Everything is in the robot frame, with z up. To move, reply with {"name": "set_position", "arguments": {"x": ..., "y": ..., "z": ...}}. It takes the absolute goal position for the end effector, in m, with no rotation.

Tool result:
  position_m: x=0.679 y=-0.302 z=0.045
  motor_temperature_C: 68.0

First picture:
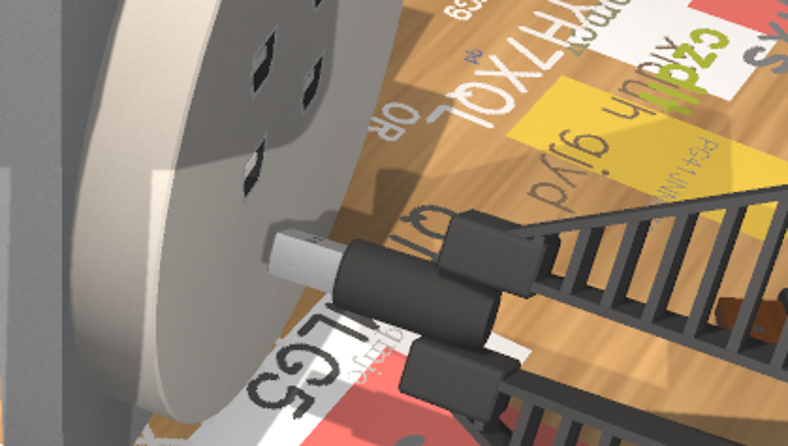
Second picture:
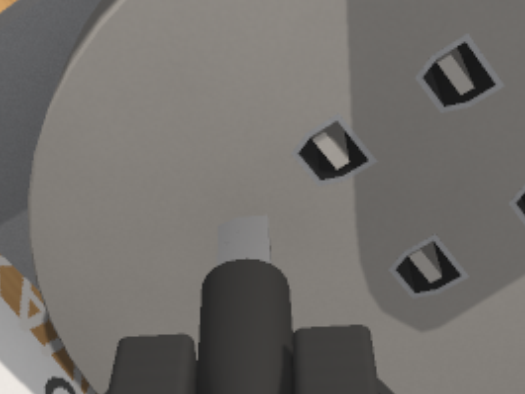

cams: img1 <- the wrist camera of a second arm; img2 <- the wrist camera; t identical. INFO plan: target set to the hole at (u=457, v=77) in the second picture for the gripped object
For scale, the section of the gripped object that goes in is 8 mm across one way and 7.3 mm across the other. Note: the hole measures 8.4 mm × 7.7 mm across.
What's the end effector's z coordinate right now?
0.045 m
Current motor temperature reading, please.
68.0 C
